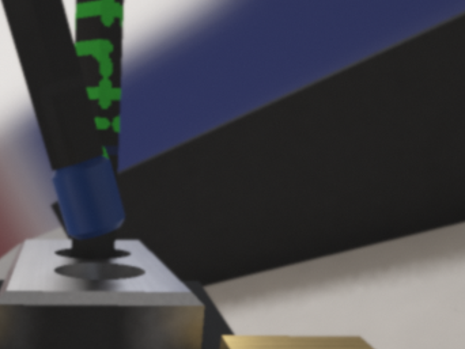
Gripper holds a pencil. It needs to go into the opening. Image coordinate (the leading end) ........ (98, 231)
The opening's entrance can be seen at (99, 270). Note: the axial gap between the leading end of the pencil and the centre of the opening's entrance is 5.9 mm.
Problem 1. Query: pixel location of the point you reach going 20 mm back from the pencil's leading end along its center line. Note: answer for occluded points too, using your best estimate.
(58, 92)

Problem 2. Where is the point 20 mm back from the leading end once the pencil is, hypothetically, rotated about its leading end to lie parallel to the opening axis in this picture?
(102, 85)

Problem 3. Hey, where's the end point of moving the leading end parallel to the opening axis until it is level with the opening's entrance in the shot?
(97, 271)

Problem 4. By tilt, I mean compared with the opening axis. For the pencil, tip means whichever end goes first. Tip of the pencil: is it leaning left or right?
Right.

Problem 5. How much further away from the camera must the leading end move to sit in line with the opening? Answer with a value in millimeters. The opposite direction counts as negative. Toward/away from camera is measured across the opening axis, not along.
+0.7

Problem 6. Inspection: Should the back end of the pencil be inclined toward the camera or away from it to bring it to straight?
The back end should be inclined 4° away from the camera.

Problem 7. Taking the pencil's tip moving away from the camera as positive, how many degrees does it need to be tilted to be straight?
-4°

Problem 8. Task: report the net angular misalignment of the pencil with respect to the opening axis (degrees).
18
